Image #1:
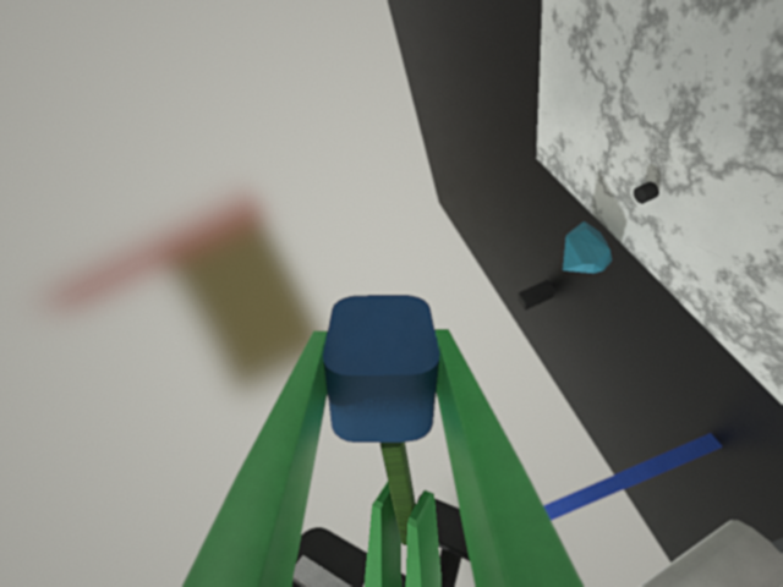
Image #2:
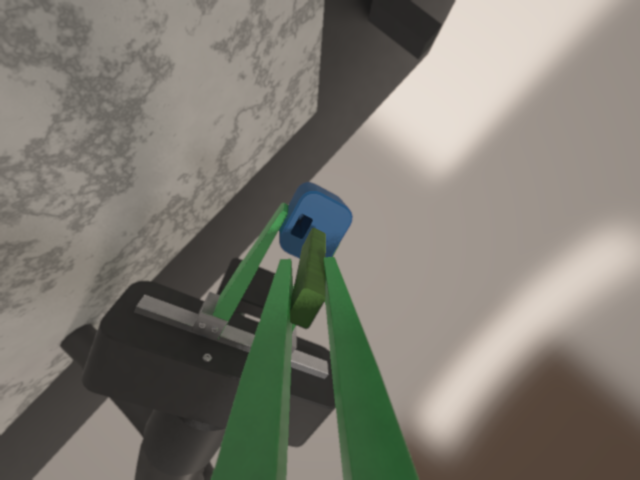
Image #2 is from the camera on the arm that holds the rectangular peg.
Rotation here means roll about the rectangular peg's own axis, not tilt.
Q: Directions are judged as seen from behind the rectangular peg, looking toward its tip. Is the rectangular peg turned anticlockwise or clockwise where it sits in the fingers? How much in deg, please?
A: 28.0 degrees clockwise
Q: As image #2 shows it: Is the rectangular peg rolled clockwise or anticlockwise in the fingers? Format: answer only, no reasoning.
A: clockwise
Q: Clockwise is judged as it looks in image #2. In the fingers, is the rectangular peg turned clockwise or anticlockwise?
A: clockwise
